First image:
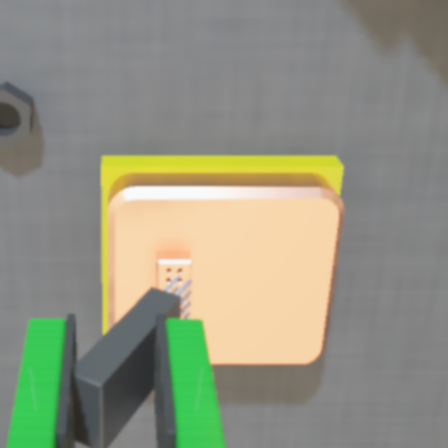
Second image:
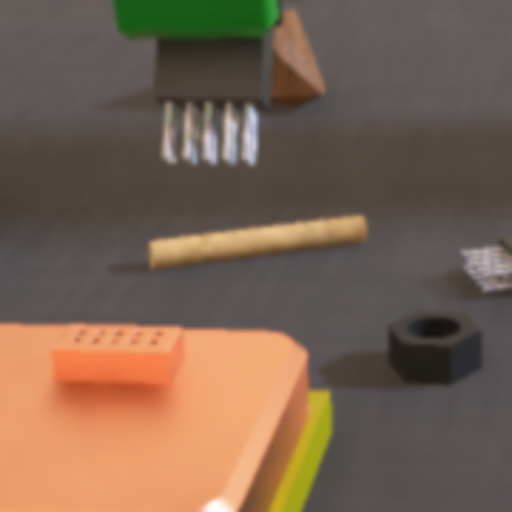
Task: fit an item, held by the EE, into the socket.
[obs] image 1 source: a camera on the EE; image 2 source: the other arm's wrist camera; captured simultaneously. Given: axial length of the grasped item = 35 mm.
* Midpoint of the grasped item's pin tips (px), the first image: x=183, y=301
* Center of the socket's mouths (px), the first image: x=173, y=289
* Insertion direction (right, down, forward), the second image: [-0.03, 0.93, 0.37]
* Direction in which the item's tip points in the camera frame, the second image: [-0.02, 0.99, -0.16]
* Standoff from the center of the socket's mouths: 24.9 mm
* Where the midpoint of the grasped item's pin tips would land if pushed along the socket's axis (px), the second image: x=220, y=338
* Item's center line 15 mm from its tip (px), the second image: x=215, y=48
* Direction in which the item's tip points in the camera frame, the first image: [0.51, -0.33, 0.79]
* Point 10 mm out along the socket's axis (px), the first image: x=177, y=314
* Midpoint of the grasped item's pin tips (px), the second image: x=209, y=161
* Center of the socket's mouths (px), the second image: x=117, y=336
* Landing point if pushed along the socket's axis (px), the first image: x=173, y=238

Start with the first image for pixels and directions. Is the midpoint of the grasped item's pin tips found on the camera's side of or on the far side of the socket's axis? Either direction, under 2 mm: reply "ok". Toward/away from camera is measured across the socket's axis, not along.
Camera's side

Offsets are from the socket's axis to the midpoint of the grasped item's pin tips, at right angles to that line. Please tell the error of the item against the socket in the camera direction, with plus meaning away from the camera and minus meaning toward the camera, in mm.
-13.6 mm
